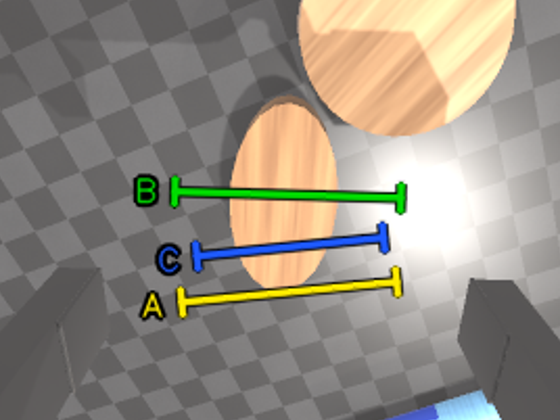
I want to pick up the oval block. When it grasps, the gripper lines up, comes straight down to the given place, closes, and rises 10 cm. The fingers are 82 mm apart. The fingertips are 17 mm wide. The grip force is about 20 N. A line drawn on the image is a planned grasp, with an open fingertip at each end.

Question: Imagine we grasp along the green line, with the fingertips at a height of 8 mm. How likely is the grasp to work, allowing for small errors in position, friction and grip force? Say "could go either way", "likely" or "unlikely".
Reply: likely
